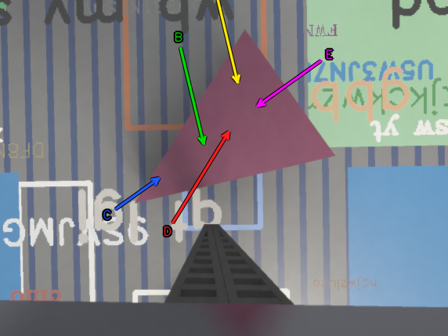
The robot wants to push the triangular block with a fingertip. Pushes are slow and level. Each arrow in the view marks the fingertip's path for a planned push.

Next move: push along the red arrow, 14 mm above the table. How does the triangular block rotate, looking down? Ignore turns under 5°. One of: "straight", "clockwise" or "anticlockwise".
clockwise
